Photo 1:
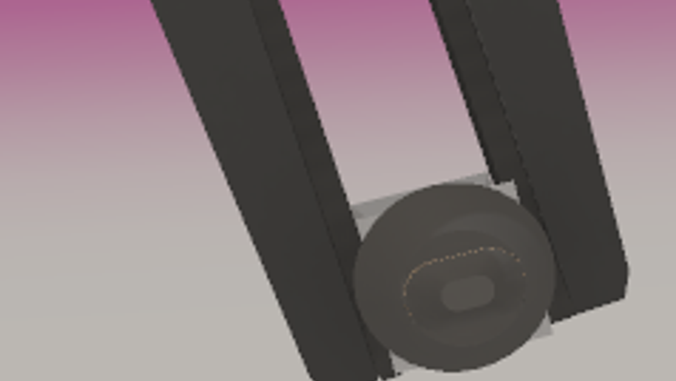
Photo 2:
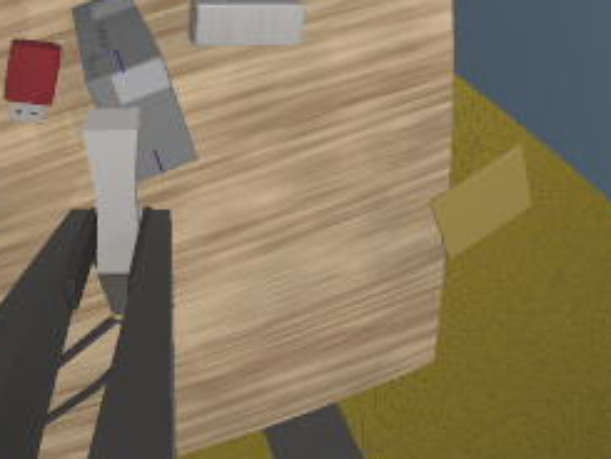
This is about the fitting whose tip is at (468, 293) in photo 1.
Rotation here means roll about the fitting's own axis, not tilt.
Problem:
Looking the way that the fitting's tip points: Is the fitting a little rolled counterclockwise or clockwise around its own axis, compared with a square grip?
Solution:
Counterclockwise
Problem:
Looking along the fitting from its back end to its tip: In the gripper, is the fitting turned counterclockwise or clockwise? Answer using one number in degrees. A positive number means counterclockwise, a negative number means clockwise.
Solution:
5
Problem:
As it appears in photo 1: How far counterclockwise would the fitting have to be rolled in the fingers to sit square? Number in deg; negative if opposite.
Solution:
5
